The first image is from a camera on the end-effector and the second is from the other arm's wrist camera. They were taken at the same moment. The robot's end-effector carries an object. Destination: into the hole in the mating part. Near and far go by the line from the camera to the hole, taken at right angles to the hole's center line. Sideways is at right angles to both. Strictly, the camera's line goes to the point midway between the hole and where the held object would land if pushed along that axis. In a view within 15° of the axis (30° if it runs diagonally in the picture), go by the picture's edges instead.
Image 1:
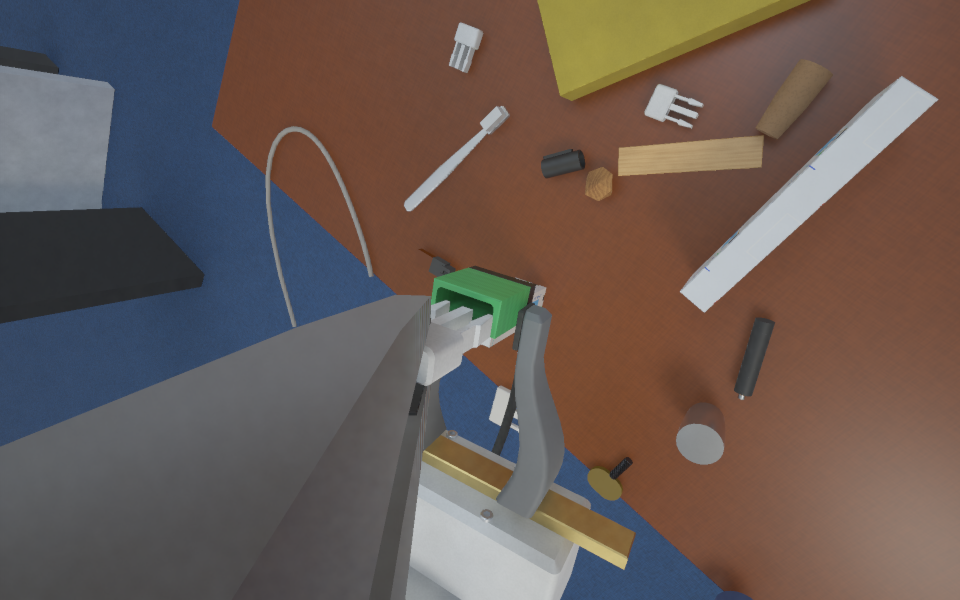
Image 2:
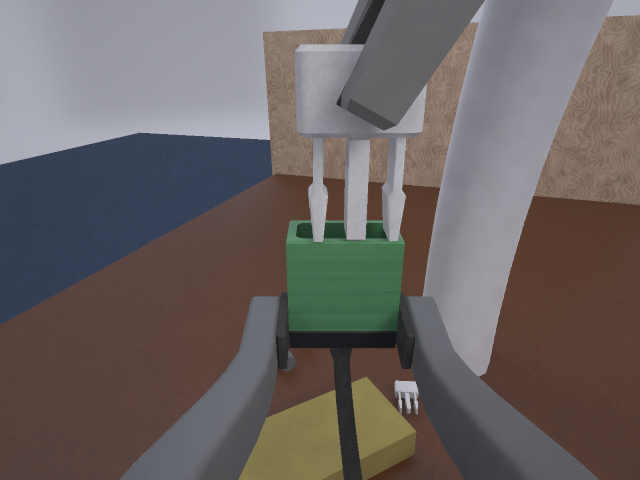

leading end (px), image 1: (467, 318)
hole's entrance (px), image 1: (463, 308)
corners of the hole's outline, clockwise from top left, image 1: (437, 285), (494, 305), (489, 331), (434, 311)
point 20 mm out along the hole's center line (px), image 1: (425, 325)
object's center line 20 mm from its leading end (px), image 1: (429, 337)
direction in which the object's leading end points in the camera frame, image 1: [0.48, -0.21, 0.85]
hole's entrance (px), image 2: (343, 230)
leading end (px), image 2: (354, 234)
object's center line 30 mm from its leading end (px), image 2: (359, 80)
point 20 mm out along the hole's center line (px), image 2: (346, 135)
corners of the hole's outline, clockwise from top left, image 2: (297, 222), (388, 222), (394, 238), (295, 238)
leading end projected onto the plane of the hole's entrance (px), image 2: (354, 235)
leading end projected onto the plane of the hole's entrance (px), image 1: (467, 318)
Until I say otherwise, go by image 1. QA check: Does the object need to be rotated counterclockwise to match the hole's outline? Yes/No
No
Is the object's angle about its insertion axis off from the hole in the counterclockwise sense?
Yes.
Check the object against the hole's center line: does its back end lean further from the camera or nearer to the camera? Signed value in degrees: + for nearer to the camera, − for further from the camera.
0
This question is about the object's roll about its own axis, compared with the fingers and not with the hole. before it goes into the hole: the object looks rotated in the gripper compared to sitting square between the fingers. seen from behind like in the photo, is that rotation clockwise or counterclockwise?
clockwise
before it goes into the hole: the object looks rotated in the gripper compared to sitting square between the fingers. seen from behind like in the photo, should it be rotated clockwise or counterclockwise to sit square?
counterclockwise
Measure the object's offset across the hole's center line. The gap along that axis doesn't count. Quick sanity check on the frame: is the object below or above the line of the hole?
Below
